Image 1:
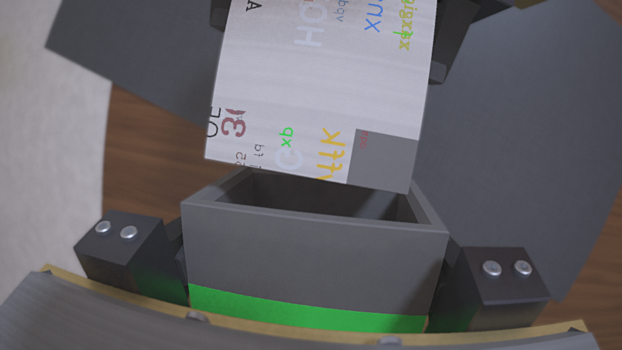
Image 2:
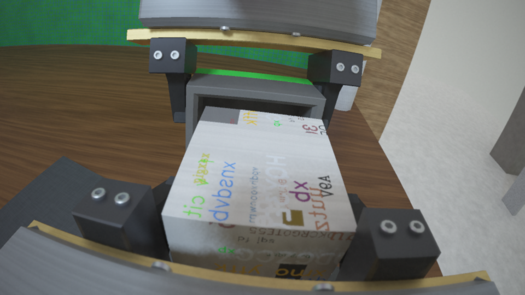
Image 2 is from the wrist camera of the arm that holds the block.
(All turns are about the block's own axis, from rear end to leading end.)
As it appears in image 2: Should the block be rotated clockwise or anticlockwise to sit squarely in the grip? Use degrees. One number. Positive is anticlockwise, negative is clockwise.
5
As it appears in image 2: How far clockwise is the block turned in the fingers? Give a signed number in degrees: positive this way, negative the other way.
5
